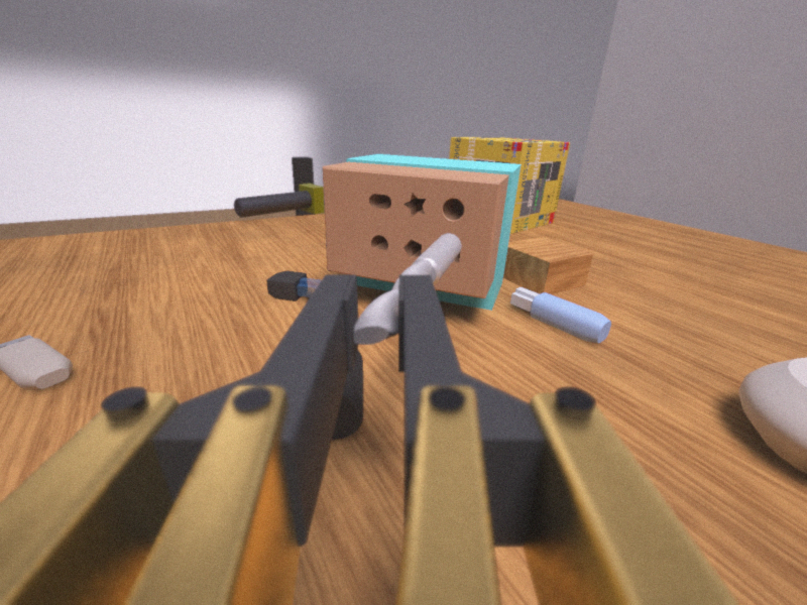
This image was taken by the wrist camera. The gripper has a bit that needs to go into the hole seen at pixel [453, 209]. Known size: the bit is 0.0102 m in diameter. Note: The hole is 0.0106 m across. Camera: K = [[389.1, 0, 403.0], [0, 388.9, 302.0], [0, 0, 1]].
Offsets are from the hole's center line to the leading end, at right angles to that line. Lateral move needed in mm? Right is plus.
-8.0 mm
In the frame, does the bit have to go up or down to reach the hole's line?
It has to go up in the frame.
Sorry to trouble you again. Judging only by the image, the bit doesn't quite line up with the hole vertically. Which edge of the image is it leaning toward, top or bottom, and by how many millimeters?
Bottom, 7.1 mm
